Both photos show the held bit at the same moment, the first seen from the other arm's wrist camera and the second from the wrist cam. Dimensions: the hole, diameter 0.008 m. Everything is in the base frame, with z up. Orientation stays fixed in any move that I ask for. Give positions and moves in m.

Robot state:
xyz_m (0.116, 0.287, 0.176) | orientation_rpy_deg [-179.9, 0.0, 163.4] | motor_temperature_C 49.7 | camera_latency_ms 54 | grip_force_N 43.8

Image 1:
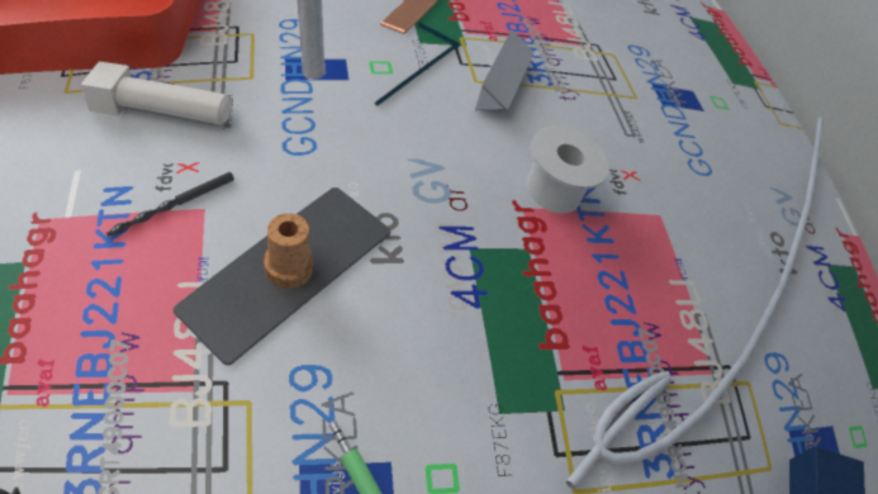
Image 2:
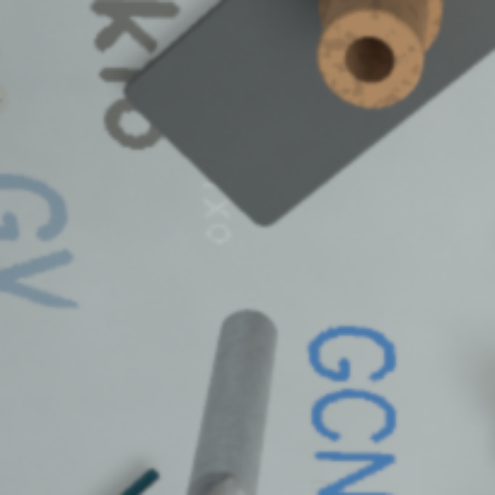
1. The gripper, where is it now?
(0.116, 0.287, 0.176)
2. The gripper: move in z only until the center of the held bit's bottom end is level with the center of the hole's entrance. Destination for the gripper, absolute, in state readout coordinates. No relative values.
(0.116, 0.287, 0.100)
